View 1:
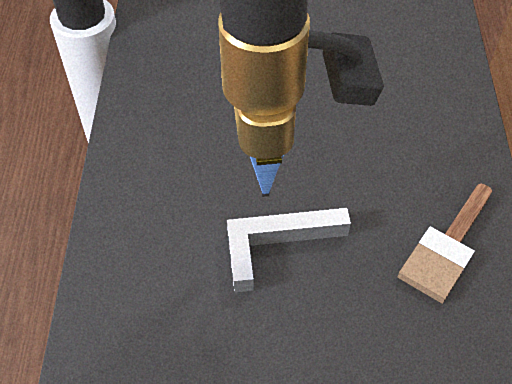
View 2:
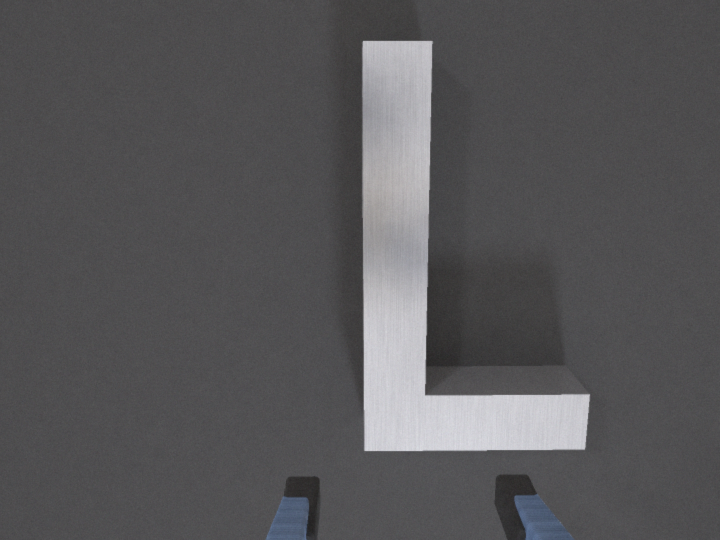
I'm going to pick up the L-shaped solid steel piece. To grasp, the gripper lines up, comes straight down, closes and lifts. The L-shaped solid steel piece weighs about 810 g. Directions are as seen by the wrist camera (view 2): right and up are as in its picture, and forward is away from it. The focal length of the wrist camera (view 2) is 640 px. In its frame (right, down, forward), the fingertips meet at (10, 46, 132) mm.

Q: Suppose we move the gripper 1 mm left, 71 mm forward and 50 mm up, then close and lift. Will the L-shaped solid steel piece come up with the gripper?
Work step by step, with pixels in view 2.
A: Open fingertips: (330, 255) and (443, 254)
Their height above the table: 29 mm
Way in: clear.
Between the pads: nothing. They close 3 mm short of it.
Answer: No

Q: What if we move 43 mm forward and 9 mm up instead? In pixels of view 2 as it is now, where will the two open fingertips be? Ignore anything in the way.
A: (330, 405) and (461, 404)

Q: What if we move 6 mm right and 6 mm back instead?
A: (347, 502) and (529, 500)

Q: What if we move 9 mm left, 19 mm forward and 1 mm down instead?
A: (288, 467) and (441, 465)
